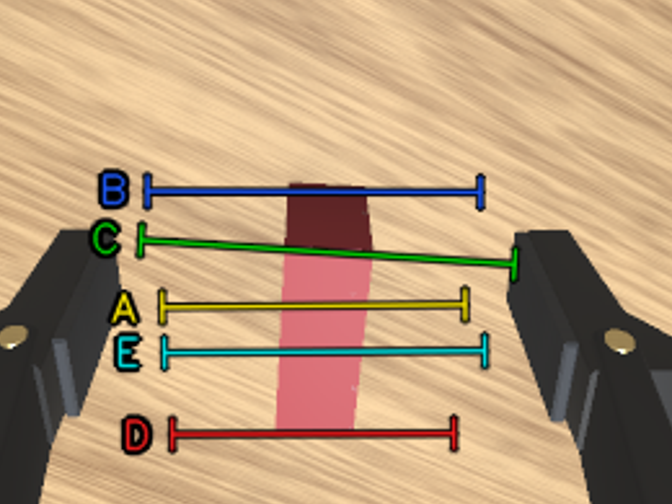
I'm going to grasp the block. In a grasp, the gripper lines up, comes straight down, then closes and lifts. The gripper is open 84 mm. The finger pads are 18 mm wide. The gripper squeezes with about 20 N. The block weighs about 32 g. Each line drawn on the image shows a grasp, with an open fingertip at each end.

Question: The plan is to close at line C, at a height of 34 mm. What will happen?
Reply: The fingers miss it, and close on air.
